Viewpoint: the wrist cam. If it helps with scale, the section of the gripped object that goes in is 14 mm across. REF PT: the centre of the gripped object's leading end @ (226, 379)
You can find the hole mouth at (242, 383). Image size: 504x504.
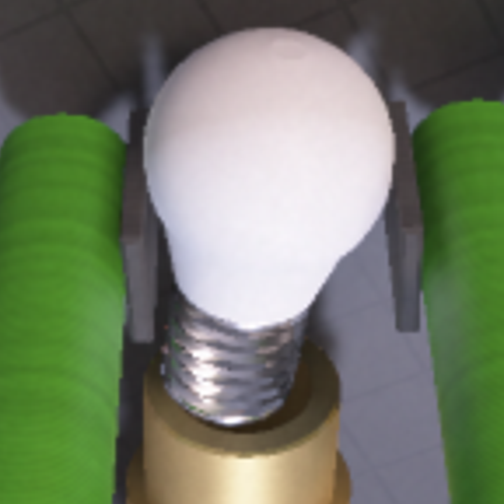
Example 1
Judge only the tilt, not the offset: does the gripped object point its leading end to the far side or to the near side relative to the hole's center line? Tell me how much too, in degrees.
0°

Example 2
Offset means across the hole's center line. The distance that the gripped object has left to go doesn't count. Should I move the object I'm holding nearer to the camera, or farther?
I should move it farther.

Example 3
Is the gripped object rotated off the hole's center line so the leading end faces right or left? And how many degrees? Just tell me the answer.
Left, 7°

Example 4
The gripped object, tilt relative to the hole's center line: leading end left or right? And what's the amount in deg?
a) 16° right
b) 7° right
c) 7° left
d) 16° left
c

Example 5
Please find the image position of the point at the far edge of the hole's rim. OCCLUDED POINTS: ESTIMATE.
(243, 336)

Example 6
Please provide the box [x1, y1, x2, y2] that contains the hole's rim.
[172, 336, 313, 433]

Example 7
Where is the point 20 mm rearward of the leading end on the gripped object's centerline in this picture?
(254, 228)

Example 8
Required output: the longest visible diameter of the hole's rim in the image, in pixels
141 px

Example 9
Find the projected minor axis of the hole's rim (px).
97 px

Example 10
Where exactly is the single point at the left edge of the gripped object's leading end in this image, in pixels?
(161, 371)

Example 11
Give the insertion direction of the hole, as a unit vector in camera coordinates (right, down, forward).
[-0.04, 0.79, 0.61]

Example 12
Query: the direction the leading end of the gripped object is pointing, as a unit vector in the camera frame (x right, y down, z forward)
[-0.15, 0.78, 0.61]

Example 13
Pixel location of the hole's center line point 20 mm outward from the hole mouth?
(248, 233)

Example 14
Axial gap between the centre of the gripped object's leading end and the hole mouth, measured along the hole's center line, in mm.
1.9 mm

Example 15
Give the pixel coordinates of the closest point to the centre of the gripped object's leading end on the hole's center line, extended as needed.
(243, 370)

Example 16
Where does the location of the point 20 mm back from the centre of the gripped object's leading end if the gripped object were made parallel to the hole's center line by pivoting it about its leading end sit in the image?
(230, 226)

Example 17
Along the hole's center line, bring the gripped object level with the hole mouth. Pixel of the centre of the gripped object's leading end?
(225, 392)
